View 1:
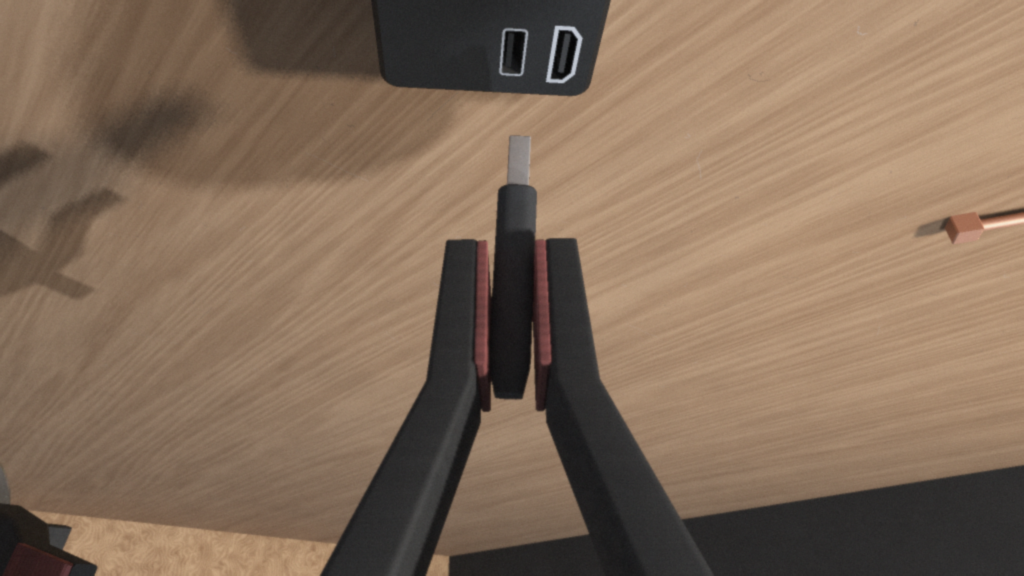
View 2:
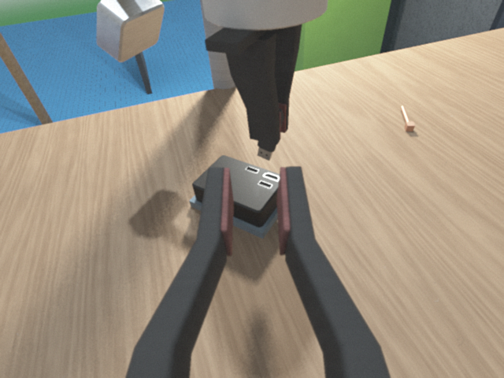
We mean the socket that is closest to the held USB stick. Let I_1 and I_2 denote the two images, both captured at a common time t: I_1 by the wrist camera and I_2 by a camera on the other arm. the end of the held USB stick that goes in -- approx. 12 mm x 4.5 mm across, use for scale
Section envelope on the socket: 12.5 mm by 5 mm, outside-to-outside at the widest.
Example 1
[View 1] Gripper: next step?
Swing the held USB stick's rear end 4 degrees right and 13 degrees closer to the camera, pivoting on its tip. Turn it 5 degrees clockwise, as seen from its rear end. Move the held USB stick 0.9 mm left. Then slide it straight in.
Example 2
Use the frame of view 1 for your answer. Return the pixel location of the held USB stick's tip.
[519, 150]
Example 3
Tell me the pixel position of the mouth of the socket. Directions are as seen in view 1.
[513, 52]
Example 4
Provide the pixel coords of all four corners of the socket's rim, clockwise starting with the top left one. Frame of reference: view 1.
[505, 30], [526, 31], [520, 74], [501, 73]
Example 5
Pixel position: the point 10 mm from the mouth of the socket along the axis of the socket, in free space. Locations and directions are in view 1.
[514, 80]
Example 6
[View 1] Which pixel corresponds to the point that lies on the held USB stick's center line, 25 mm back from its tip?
[514, 258]
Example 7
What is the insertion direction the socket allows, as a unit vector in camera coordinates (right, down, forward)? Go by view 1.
[-0.01, -0.85, 0.52]
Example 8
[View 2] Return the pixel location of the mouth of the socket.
[265, 184]
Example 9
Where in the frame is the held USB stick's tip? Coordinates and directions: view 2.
[264, 156]
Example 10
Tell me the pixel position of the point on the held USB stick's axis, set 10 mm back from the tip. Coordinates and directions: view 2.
[265, 148]
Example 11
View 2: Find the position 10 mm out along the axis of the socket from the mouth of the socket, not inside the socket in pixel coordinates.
[264, 176]
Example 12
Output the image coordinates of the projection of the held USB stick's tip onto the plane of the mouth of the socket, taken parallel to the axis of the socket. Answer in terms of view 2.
[265, 183]
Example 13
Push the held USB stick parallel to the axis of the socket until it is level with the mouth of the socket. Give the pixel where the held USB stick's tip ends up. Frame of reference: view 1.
[516, 51]
